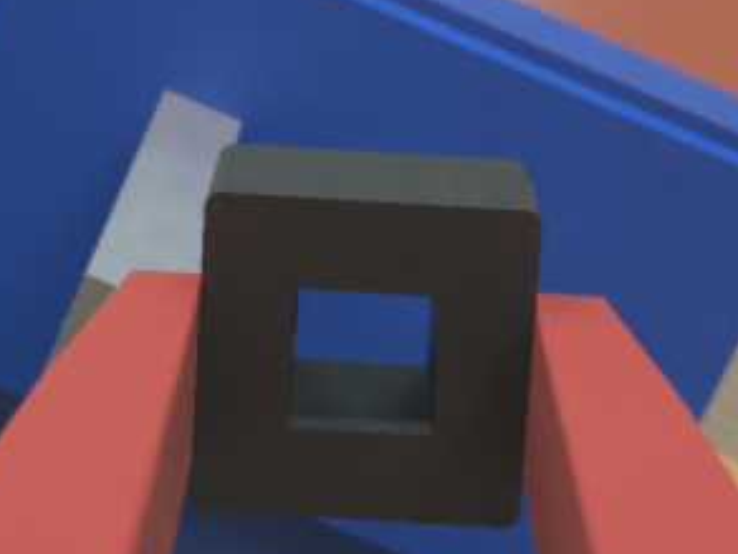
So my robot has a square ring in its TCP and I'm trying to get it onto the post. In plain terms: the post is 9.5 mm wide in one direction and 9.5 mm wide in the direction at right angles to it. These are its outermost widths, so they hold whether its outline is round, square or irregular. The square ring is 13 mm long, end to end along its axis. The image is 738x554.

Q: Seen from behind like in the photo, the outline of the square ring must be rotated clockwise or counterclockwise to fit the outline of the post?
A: clockwise
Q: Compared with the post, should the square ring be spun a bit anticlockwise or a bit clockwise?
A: clockwise
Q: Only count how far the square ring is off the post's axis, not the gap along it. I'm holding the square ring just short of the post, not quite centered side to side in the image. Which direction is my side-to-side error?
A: Rightward.
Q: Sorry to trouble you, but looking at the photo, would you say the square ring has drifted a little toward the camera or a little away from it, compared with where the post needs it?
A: toward
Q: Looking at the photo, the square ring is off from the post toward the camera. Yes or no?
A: Yes
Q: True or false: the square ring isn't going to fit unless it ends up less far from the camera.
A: False
